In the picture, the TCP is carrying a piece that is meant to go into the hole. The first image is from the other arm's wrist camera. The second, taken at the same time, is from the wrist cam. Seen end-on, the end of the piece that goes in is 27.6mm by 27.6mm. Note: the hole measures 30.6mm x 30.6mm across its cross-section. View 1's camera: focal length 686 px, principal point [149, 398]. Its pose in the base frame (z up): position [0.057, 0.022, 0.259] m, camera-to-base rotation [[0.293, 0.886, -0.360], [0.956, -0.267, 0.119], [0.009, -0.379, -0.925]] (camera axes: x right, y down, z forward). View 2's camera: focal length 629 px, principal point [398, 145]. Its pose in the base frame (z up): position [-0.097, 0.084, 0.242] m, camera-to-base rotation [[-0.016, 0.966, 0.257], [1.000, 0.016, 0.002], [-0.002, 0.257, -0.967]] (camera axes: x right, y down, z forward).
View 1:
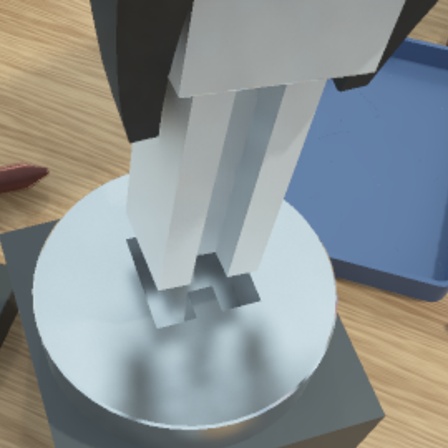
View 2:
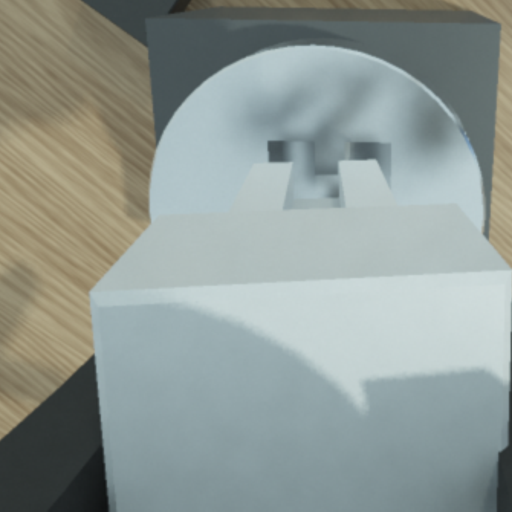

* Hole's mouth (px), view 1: [192, 269]
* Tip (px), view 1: [190, 243]
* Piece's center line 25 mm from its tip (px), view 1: [206, 170]
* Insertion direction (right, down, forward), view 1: [-0.01, 0.38, 0.93]
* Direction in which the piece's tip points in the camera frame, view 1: [-0.10, 0.49, 0.87]
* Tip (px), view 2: [317, 219]
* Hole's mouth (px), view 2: [330, 200]
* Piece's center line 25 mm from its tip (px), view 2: [317, 255]
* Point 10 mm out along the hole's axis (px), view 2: [325, 214]
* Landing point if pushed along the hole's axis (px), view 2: [324, 199]
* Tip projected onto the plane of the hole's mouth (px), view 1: [187, 270]
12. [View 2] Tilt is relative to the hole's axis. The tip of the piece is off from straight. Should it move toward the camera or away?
toward
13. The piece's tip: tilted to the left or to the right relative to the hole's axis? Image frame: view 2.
Left
